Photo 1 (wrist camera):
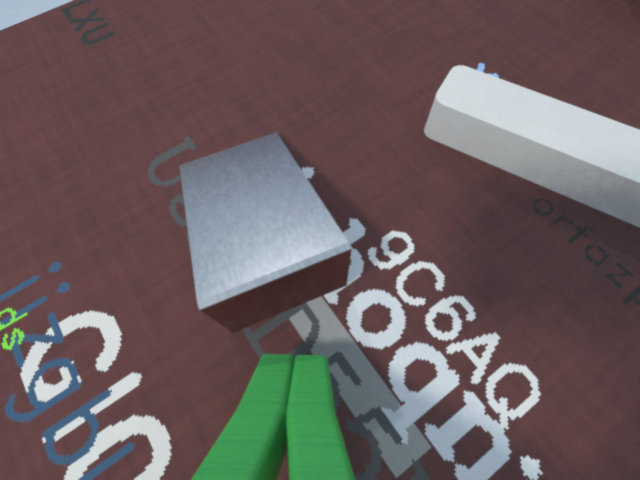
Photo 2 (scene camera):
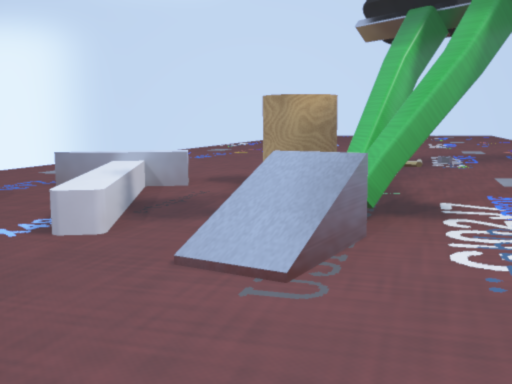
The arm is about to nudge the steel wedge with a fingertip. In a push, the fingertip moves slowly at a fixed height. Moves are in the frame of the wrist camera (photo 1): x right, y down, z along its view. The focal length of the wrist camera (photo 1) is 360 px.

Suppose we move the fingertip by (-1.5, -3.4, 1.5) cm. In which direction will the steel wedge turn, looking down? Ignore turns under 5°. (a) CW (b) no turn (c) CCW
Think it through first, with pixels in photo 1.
The push goes from (294, 376) to (250, 251).
In photo 1, it goes mostly up.
The center of mass is at (260, 231).
The push's line passes left of the center of mass.
Pushing up, left of the center of mass, turns it clockwise.
Answer: a
